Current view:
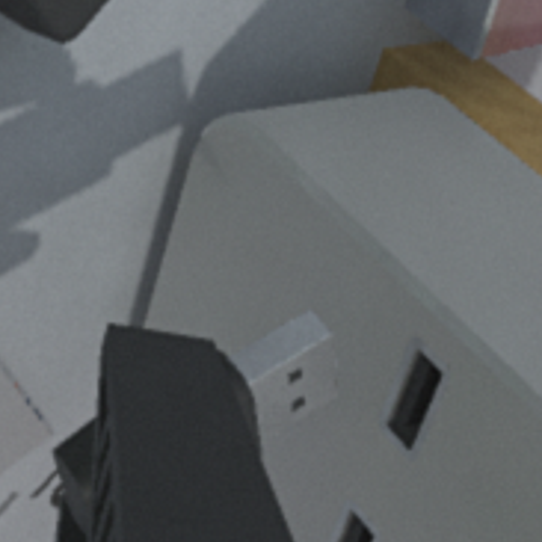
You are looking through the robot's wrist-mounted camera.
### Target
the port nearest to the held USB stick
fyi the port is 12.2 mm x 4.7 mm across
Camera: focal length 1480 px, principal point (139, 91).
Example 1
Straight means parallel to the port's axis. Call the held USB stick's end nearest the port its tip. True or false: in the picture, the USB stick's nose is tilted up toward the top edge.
True
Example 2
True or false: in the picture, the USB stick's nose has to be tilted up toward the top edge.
False
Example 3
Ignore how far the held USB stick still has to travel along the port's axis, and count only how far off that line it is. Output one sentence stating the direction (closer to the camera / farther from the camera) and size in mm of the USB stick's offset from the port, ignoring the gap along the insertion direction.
The USB stick is 3.7 mm farther from the camera.
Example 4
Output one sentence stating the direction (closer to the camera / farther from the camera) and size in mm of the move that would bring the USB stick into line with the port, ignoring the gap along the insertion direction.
Move it 3.7 mm closer to the camera.
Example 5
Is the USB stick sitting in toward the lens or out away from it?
out
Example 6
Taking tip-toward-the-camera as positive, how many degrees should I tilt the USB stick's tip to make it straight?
-18.9 degrees
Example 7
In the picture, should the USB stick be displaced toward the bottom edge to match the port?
Yes
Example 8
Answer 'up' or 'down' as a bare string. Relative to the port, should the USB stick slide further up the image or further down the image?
down
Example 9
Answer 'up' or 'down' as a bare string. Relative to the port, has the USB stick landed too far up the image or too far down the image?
up
